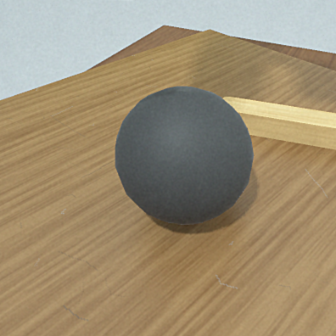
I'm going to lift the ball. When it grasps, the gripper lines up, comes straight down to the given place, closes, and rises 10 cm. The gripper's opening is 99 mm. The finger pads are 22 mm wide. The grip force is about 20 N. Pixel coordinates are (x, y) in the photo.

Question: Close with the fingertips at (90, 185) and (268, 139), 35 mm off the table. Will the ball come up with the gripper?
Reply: Yes.
